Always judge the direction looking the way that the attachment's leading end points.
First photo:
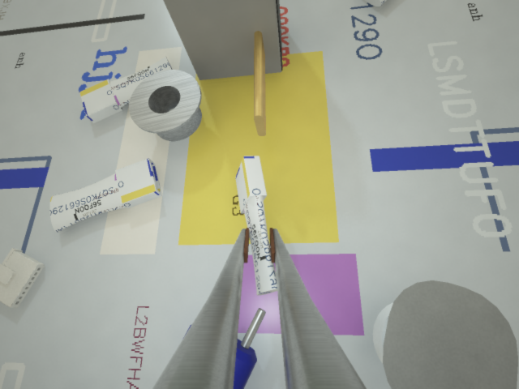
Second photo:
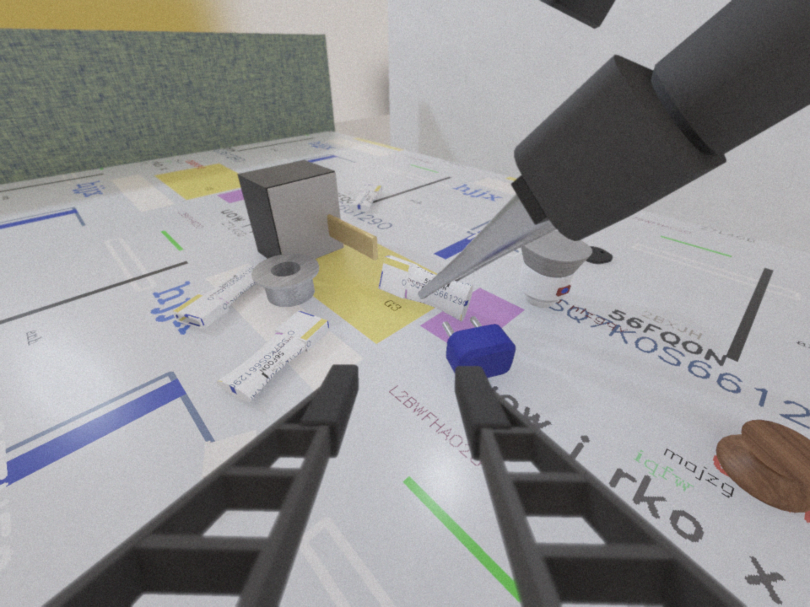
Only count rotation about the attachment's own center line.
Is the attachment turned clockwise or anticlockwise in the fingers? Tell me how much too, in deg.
Clockwise, 14°

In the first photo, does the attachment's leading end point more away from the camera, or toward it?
Away

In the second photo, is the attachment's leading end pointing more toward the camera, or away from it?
Away

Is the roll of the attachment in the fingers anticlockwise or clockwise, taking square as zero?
Clockwise
